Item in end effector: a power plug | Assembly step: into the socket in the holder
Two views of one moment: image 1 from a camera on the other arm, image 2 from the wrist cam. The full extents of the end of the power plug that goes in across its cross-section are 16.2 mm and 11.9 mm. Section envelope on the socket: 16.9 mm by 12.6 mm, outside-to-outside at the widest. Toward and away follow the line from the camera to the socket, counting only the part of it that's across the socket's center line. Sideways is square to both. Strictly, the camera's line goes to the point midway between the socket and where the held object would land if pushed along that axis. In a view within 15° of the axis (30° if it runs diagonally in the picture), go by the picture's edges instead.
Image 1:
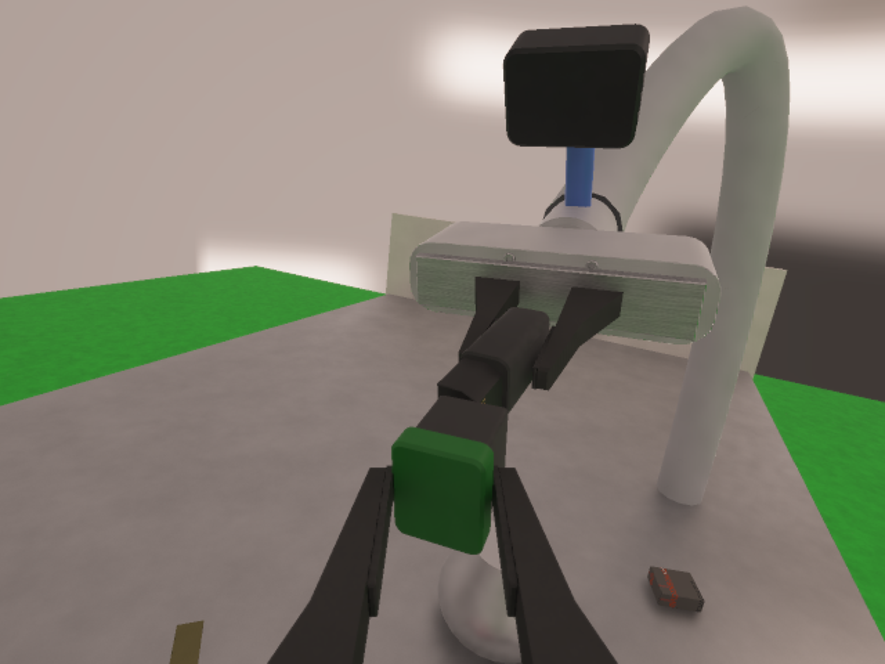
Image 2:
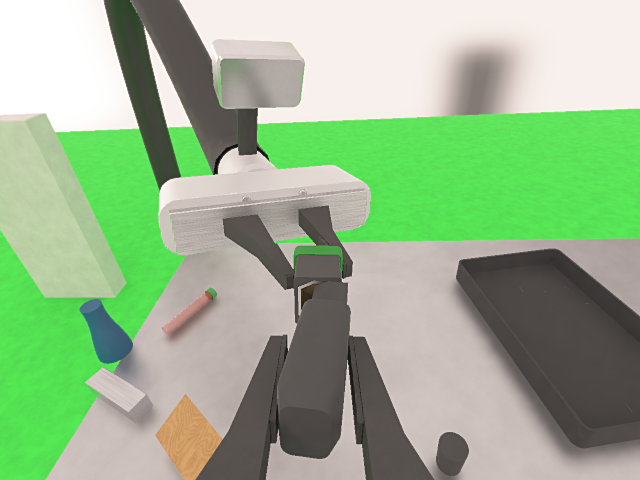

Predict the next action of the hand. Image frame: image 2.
Tilt the power plug's tail end 7° right and 4° to the far side, pivoting on its tip. Move the power plug 5 mm left and 3 mm to the far side. Then guide it straight in.
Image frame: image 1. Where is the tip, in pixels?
[457, 415]
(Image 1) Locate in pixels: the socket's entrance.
[471, 439]
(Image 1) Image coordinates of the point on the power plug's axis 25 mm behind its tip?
[496, 371]
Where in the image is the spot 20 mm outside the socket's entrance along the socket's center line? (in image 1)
[493, 401]
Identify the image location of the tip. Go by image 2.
[331, 300]
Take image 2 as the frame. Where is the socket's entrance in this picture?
[317, 301]
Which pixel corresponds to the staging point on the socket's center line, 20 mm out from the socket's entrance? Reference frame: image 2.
[316, 337]
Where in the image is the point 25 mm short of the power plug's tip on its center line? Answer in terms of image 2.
[322, 342]
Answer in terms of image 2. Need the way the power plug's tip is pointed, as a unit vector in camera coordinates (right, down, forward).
[0.13, -0.37, 0.92]
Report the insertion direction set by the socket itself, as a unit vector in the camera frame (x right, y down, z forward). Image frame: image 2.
[0.00, -0.44, 0.90]
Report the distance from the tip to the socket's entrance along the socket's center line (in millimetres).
4 mm
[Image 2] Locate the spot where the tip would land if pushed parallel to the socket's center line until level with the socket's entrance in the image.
[331, 294]
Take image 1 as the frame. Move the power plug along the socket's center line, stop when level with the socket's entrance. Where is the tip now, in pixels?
[452, 423]
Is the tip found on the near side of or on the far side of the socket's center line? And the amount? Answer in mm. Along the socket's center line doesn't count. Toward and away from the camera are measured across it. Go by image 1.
Near side, 1 mm
